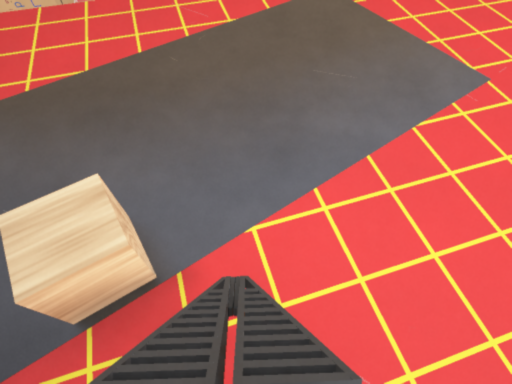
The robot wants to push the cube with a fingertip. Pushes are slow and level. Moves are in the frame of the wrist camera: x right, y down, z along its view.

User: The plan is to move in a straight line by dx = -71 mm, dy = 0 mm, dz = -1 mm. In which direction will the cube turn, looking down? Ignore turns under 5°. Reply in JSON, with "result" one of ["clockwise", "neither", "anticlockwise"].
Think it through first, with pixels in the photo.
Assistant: The push goes from (235, 280) to (97, 281).
In the photo, it goes mostly left.
The center of mass is at (85, 249).
The push's line passes below the center of mass.
Pushing left, below the center of mass, turns it clockwise.
Answer: {"result": "clockwise"}

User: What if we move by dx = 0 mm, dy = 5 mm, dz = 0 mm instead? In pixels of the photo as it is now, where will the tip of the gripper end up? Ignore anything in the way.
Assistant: (235, 289)

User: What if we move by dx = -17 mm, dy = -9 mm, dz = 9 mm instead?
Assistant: (206, 258)
